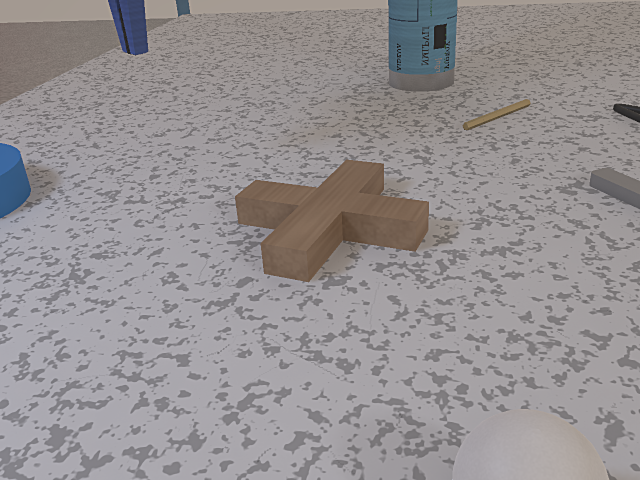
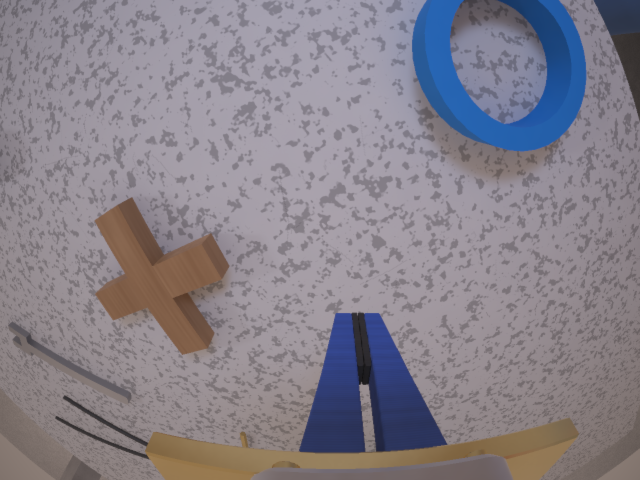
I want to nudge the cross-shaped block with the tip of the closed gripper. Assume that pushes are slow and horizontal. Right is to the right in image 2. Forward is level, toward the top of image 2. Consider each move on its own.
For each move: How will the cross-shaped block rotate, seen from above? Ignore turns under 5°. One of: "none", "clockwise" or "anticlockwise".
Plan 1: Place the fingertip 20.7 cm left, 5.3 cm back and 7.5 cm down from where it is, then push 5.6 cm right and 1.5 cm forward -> none
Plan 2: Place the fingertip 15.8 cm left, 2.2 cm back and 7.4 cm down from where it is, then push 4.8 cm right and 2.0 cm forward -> clockwise
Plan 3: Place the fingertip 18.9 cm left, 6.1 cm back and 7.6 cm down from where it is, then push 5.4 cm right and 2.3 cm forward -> none
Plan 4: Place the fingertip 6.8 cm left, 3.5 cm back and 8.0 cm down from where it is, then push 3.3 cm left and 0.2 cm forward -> anticlockwise
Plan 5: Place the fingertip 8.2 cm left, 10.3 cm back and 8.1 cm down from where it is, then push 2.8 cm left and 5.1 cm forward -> none
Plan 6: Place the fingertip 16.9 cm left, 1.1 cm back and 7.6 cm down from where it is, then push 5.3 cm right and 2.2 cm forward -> clockwise
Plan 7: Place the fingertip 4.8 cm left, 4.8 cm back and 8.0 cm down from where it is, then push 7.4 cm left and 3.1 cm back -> clockwise
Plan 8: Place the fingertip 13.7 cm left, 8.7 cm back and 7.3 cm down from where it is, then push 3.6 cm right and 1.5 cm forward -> anticlockwise
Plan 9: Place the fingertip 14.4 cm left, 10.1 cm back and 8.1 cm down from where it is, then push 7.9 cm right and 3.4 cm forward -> anticlockwise
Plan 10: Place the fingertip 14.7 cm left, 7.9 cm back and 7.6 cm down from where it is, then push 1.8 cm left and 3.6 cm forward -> clockwise
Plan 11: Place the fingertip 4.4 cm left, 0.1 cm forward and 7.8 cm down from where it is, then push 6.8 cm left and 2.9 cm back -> none
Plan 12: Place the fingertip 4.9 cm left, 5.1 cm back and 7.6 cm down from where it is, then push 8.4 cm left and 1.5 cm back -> clockwise
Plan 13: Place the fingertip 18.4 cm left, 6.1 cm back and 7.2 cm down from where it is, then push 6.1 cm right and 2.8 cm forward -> none
